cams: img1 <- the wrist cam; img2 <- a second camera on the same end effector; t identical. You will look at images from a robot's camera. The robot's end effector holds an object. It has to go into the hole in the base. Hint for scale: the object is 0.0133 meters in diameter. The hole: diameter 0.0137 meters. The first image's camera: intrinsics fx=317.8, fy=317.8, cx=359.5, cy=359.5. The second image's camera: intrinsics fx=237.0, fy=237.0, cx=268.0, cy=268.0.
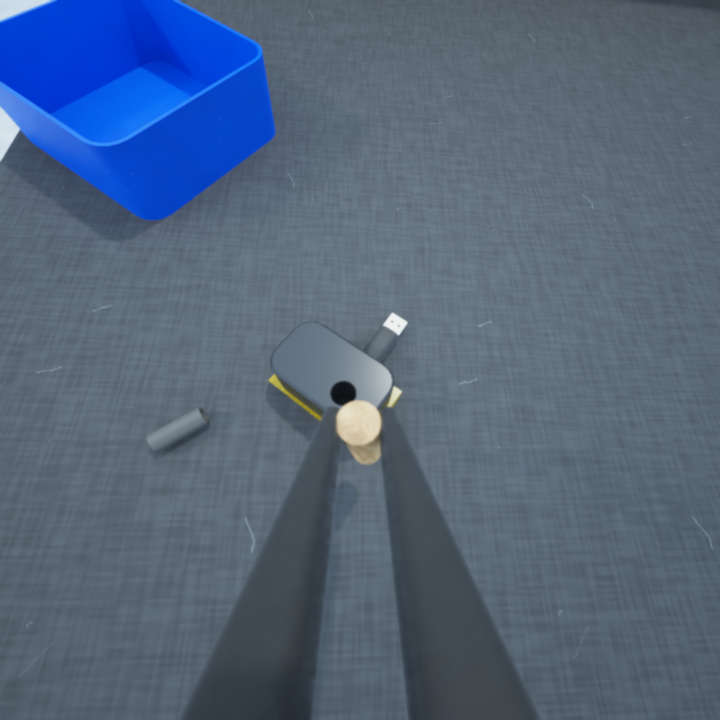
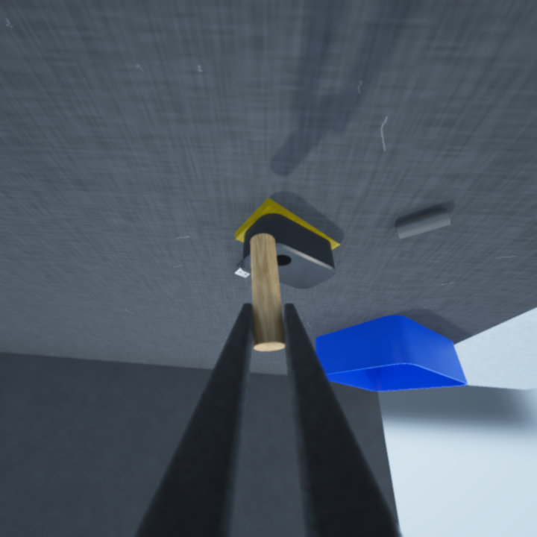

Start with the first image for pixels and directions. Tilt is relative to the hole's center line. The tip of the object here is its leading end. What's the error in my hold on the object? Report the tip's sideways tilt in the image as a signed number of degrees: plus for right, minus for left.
4°
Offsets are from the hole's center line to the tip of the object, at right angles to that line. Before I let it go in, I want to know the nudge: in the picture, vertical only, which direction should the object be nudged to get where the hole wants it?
Up
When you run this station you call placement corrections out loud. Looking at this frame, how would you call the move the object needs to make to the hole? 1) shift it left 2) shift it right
1
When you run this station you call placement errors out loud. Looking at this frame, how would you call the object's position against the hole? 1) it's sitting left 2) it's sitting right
2
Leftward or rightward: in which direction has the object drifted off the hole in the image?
Rightward
